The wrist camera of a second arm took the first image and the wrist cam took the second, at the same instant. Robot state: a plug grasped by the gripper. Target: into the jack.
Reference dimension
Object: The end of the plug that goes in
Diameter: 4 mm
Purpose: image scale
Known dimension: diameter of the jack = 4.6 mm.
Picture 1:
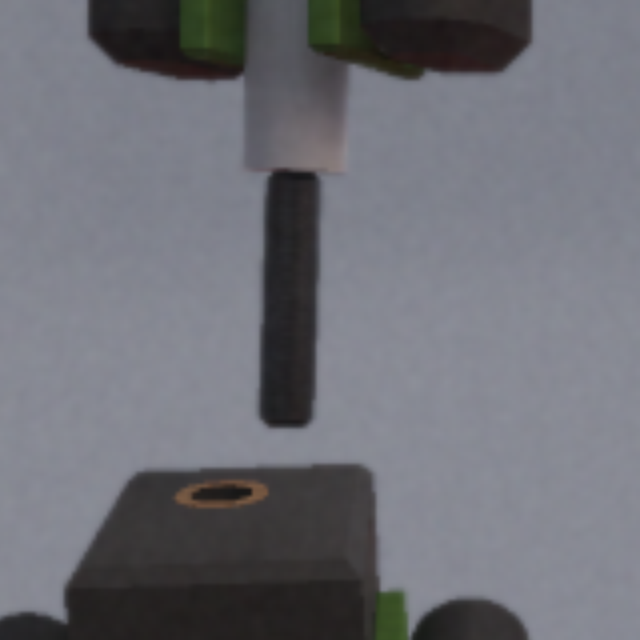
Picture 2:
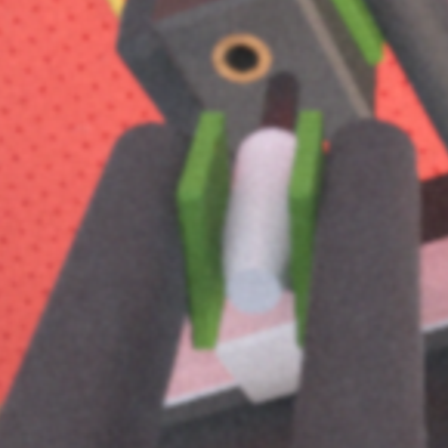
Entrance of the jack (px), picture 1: (221, 494)
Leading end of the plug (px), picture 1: (286, 426)
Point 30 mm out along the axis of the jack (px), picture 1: (193, 77)
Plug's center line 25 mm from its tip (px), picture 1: (297, 70)
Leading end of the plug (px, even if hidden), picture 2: (284, 84)
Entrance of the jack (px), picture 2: (241, 58)
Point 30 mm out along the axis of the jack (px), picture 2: (213, 229)
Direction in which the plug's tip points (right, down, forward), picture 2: [0.01, -0.35, 0.94]
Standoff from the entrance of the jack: 5.4 mm
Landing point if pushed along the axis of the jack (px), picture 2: (287, 57)
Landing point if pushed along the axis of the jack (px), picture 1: (290, 499)

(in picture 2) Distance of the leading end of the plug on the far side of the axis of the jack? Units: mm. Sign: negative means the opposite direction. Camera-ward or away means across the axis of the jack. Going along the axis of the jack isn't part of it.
-1.0

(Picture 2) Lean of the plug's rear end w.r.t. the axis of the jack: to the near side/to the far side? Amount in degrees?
Near side, 10°

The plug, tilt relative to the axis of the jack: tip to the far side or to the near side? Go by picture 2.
Far side

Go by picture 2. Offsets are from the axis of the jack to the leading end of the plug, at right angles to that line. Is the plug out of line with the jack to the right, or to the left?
right

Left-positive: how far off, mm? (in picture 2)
-5.4 mm
